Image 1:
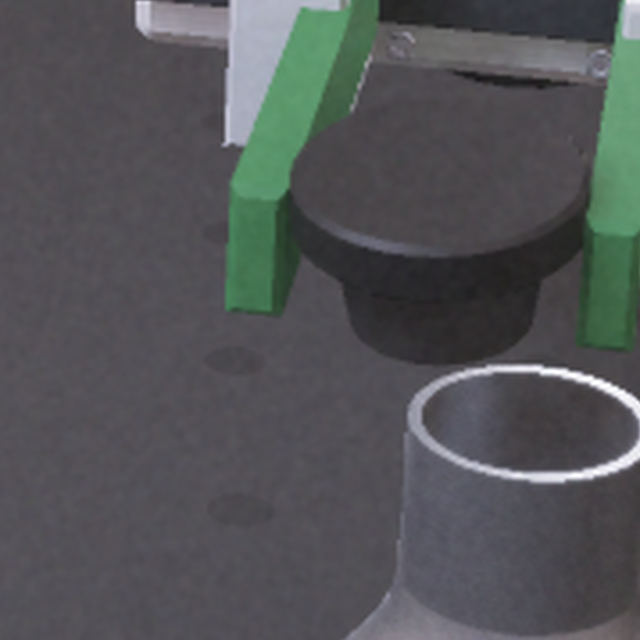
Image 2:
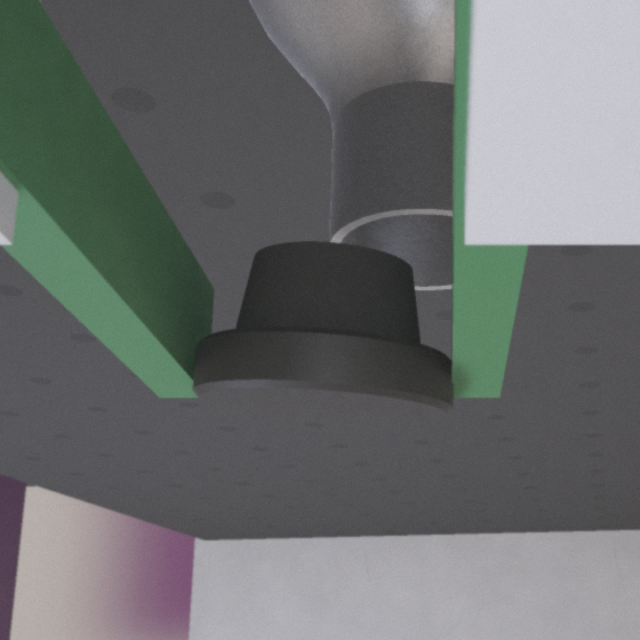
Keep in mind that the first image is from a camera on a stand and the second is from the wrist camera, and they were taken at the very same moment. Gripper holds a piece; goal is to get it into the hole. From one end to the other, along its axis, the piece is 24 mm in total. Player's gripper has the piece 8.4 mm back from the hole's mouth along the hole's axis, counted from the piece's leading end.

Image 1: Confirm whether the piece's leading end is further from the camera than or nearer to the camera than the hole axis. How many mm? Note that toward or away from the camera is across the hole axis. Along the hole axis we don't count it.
14.2 mm further
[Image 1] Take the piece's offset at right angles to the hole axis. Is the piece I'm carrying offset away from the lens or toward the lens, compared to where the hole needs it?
It's offset away from the lens.
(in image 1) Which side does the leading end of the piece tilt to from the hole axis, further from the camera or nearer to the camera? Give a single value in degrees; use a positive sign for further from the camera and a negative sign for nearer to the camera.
8
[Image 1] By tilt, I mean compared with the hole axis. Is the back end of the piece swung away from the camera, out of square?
No
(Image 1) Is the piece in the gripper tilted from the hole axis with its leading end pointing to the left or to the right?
Right
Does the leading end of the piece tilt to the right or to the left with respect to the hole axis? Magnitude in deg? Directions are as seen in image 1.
4° right
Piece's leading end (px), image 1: x=441, y=314
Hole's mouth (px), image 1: x=531, y=421
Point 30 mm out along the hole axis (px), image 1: x=547, y=222
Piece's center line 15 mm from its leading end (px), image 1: x=440, y=222
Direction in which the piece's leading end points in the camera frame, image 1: [0.01, 0.89, 0.45]
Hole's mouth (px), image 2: x=424, y=253
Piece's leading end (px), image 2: x=334, y=265
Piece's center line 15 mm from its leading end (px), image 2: x=328, y=355
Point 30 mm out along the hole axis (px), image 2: x=422, y=413
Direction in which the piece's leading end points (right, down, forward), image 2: [0.05, -0.99, 0.10]
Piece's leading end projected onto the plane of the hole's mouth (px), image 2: x=335, y=219
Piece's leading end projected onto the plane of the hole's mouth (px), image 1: x=437, y=367
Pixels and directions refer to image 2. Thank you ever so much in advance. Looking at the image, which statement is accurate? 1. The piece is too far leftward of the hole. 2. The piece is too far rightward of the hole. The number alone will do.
1
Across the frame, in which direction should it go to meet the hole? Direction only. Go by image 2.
right
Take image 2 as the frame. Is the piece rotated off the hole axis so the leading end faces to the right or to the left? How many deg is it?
3° right
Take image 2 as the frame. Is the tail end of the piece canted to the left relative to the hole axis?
Yes
